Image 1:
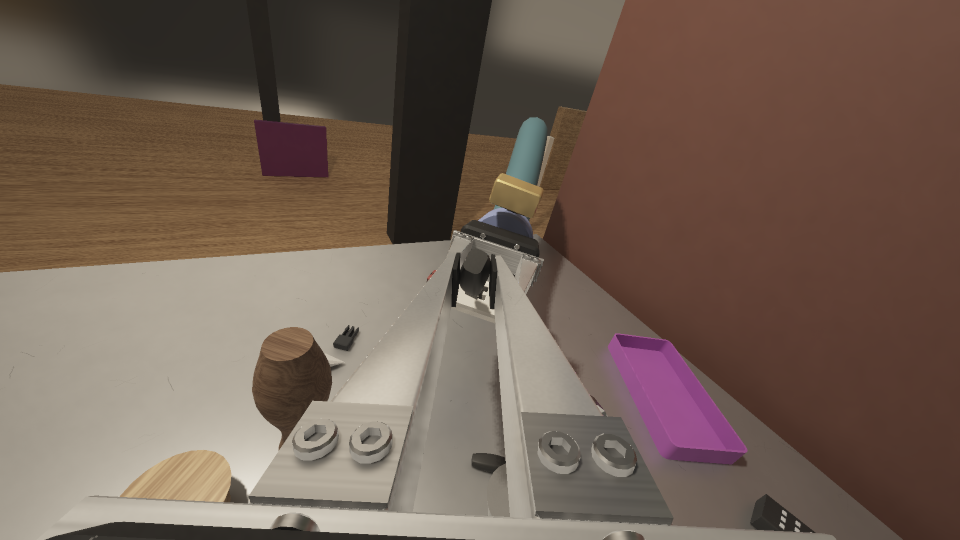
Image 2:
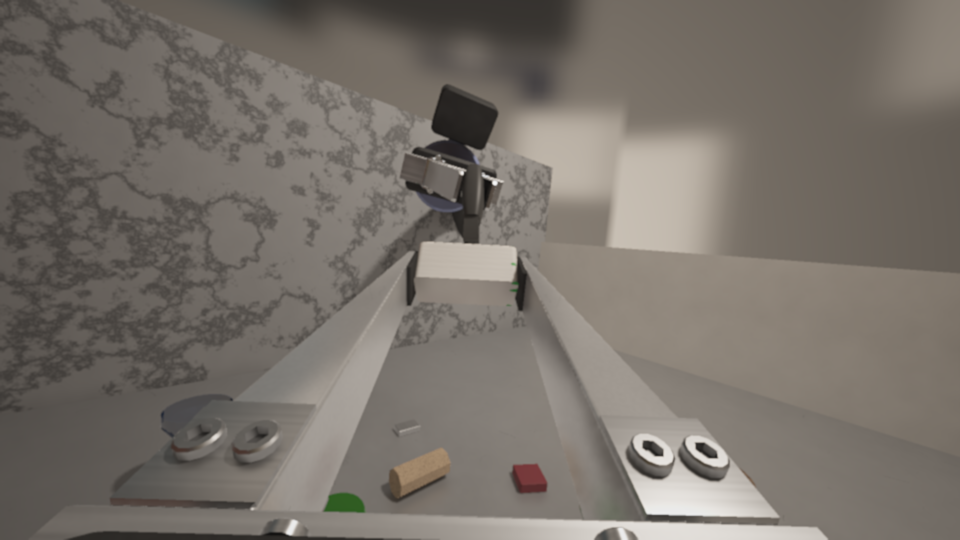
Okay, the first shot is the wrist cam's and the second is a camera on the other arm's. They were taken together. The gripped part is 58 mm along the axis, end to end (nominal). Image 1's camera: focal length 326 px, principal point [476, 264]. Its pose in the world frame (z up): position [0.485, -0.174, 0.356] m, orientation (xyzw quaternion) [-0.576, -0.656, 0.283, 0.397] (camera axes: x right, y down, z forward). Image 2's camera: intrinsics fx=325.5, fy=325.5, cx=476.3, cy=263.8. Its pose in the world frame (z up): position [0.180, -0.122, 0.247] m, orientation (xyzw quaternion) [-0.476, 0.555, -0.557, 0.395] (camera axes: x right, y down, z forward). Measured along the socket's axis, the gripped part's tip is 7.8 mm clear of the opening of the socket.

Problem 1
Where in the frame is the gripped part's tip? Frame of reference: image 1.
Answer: [473, 291]
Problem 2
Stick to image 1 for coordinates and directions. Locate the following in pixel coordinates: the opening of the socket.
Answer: [480, 291]
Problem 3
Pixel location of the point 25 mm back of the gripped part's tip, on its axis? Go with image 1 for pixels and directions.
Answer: [474, 280]
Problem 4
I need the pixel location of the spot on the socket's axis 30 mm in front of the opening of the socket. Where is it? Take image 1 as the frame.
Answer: [481, 279]
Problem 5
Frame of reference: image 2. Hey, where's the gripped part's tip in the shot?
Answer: [471, 243]
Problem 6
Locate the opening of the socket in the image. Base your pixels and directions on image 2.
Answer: [464, 252]
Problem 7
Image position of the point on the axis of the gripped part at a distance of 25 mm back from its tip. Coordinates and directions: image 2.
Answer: [472, 209]
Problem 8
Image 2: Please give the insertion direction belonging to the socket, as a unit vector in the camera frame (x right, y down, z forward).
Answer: [-0.02, 0.79, -0.61]
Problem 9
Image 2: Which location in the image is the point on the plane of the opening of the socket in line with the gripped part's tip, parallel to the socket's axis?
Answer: [470, 256]
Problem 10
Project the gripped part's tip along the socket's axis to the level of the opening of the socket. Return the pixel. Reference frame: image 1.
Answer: [473, 294]
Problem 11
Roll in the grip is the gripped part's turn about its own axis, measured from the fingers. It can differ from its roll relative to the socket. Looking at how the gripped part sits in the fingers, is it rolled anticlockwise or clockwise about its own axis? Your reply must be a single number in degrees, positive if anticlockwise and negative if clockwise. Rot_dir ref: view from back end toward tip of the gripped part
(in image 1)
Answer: -23
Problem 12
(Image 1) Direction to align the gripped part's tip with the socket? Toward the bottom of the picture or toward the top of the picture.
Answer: up
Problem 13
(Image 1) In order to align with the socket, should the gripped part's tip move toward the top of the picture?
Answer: yes
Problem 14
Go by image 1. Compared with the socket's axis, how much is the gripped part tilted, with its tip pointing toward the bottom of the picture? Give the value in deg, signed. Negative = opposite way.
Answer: 0
